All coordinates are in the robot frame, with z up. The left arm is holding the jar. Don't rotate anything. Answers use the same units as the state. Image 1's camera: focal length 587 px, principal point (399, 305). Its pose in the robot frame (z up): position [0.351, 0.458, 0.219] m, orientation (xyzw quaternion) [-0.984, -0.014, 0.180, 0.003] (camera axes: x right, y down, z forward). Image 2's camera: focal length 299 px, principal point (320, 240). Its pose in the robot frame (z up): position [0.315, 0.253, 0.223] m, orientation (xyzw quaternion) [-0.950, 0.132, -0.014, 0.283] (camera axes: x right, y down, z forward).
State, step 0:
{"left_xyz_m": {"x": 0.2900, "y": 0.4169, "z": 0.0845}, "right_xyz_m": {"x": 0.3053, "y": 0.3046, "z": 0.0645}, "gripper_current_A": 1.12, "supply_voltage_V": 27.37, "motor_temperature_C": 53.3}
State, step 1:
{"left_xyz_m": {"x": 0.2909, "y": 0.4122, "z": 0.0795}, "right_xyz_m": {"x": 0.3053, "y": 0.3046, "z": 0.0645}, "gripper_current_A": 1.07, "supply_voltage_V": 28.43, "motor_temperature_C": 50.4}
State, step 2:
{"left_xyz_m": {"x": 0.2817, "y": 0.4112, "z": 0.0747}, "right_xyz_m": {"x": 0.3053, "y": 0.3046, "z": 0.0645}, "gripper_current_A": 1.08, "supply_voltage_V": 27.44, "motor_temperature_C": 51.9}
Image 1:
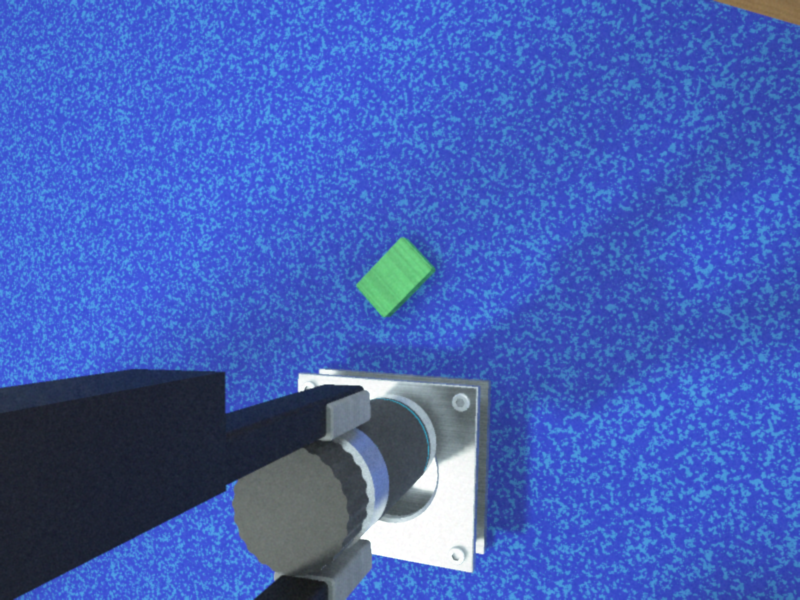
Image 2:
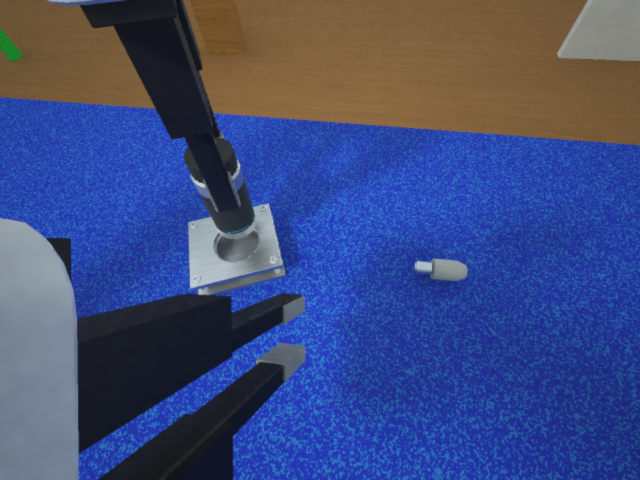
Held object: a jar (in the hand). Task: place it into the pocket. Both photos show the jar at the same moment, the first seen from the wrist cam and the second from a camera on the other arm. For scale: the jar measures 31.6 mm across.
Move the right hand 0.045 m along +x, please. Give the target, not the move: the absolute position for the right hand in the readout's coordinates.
{"x": 0.3503, "y": 0.3046, "z": 0.0645}

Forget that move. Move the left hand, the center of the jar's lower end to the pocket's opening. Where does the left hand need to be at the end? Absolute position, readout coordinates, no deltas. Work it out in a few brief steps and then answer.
Now at {"x": 0.2817, "y": 0.4112, "z": 0.0747}
Move by {"x": -0.0037, "y": -0.0129, "z": -0.0055}
x: 0.2817 - 0.0037 = 0.2780
y: 0.4112 - 0.0129 = 0.3983
z: 0.0747 - 0.0055 = 0.0692
So: {"x": 0.2780, "y": 0.3983, "z": 0.0692}
